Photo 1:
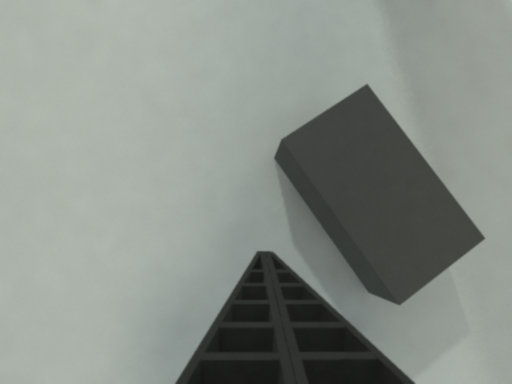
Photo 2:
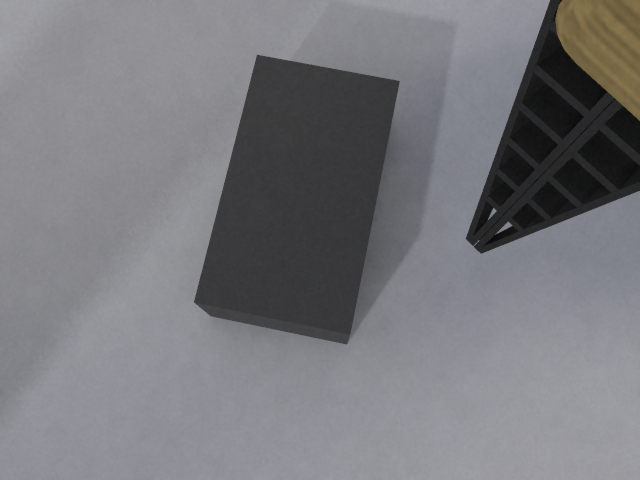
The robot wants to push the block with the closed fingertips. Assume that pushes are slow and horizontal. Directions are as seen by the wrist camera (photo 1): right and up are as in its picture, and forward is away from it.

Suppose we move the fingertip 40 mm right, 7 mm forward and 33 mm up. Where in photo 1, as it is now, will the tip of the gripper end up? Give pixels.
(356, 178)

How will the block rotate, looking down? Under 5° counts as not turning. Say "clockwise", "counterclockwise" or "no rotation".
clockwise
